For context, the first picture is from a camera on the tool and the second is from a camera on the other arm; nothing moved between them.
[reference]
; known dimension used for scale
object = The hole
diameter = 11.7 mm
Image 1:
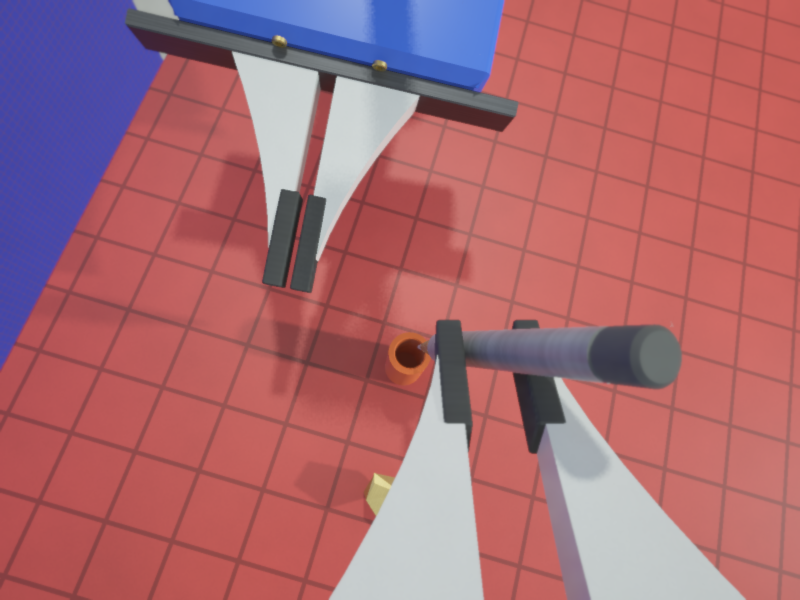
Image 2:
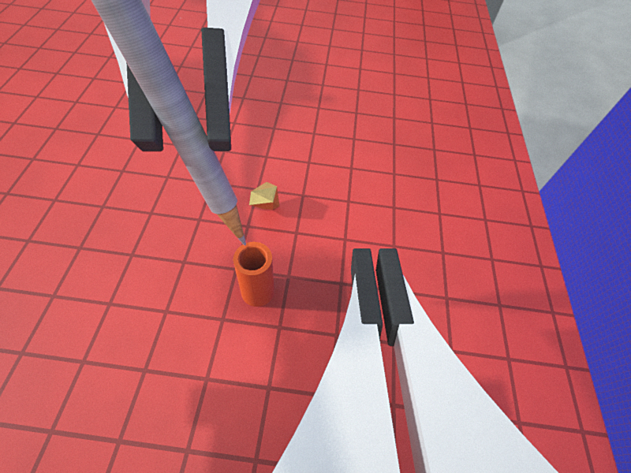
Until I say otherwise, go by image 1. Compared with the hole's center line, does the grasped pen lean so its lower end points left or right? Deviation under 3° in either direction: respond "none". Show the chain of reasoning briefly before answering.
Lower end at (418, 346)
50 mm back along its center line: (480, 349)
If it were straight, that would be at (438, 311)
The difference has a component of 42.6 px right
At about 3.62 px/mm, that's 42.6 / 3.62 = 11.8 mm
Its rear end leans asin(11.8 / 50) = 14° that way, so its lower end points left
So: Left

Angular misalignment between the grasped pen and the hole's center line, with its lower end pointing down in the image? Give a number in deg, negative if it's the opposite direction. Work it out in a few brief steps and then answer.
Lower end at (418, 346)
50 mm back along its center line: (480, 349)
If it were straight, that would be at (438, 311)
The difference has a component of 35.6 px down in the image
At about 3.57 px/mm, that's 35.6 / 3.57 = 10.0 mm
Its rear end leans asin(10.0 / 50) = 12° that way, so its lower end points up in the image
So: -12

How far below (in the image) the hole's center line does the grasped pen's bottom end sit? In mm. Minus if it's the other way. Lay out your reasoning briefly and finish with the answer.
Lower end at (418, 346), hole at (410, 353)
Gap along the axis ≈ 11.9 mm
Pushed straight in, it lands at (415, 352)
Its miss has a component of 0.5 px up in the image
Scale that way ≈ 2.54 px/mm
Offset = 0.5 / 2.54 = 0.2 mm
So: -0.2
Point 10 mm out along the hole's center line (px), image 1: (412, 348)
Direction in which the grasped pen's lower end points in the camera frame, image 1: [-0.31, 0.07, 0.95]
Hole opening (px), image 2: (252, 258)
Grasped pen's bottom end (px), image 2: (245, 244)
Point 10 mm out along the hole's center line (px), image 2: (250, 245)
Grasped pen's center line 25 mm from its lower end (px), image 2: (221, 199)
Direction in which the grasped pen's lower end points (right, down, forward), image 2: [0.20, 0.66, 0.72]
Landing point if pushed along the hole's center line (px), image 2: (247, 258)
